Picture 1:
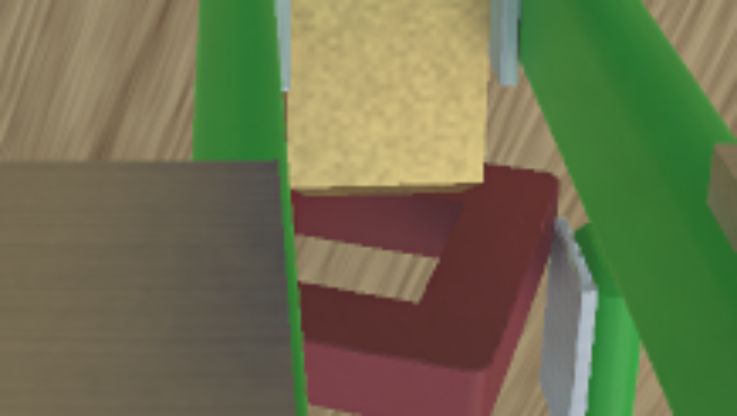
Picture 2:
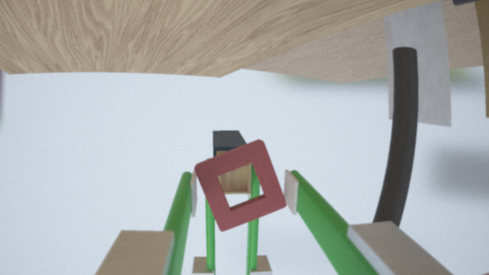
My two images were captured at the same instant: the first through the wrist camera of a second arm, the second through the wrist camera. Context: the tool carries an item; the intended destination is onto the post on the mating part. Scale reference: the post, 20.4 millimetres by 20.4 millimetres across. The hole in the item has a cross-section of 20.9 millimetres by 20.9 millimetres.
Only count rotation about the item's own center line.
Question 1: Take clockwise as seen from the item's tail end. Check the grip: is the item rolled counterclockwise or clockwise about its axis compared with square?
counterclockwise

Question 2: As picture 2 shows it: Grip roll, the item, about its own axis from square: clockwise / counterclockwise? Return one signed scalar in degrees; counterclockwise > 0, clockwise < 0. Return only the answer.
21.2
